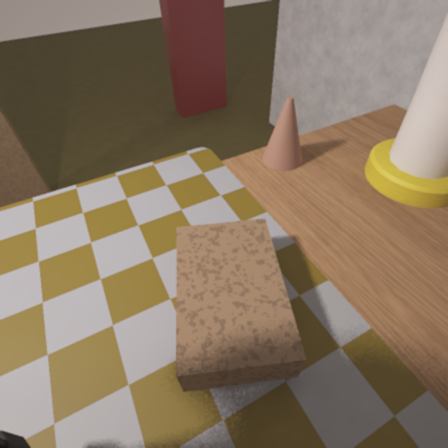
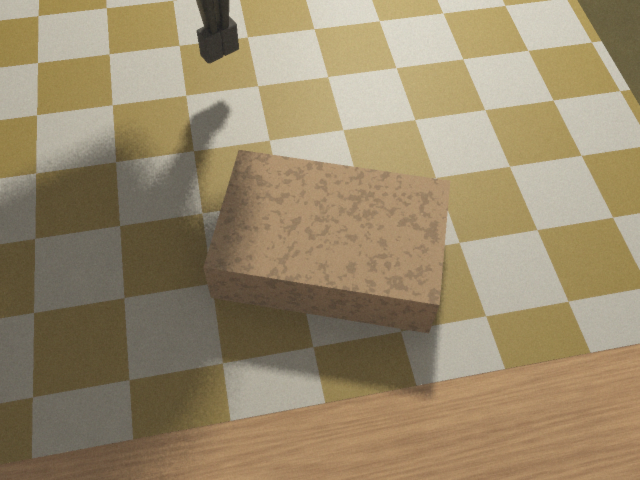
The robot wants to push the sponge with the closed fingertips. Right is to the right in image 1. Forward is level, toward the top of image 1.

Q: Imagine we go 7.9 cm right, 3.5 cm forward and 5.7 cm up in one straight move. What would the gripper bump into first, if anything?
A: Nothing
